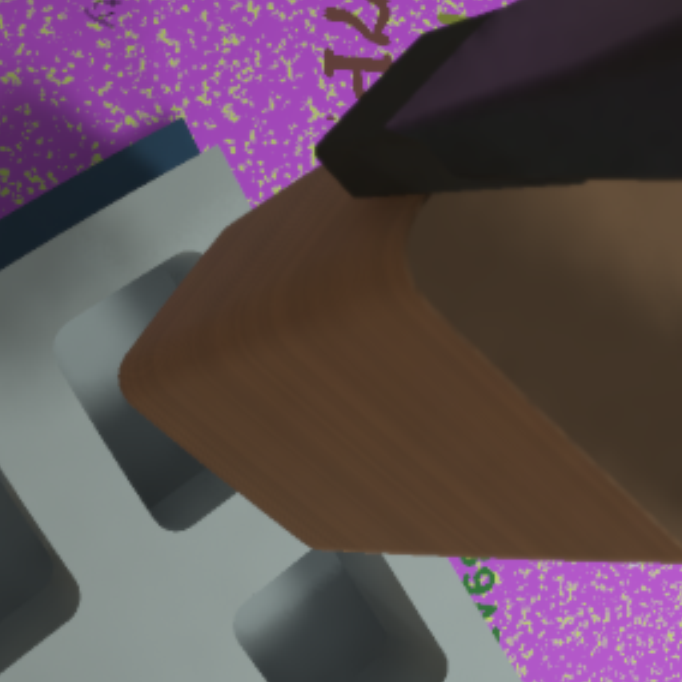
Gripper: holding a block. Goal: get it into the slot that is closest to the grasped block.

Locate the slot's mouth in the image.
(182, 391)
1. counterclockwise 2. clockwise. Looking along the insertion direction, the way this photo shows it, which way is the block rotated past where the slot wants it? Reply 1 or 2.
1
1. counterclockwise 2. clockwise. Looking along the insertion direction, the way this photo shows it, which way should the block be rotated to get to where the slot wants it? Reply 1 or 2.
2
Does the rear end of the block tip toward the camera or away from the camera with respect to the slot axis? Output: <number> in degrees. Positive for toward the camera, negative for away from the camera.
-1
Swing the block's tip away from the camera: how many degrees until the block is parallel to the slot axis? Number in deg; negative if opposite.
1
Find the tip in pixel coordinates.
(281, 385)
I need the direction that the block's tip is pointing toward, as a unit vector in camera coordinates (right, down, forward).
[-0.65, 0.11, 0.76]
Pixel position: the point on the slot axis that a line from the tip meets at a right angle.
(265, 397)
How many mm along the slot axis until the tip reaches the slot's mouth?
46.6 mm
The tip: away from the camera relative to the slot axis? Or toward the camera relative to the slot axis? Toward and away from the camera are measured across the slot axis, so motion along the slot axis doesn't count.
Away
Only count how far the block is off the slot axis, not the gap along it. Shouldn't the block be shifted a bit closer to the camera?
Yes
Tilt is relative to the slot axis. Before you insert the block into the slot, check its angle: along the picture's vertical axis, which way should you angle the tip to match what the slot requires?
Up
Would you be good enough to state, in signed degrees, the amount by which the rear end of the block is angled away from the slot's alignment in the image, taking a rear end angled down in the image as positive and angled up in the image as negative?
-7°
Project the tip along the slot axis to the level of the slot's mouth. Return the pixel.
(195, 382)
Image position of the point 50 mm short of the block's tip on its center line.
(449, 341)
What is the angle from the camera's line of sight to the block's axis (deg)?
25 degrees
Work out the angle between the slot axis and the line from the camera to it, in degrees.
17 degrees
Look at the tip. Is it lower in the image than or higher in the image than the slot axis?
Higher
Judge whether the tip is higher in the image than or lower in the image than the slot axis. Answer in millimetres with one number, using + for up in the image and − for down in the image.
2.0
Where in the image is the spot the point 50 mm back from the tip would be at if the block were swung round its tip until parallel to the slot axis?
(440, 392)
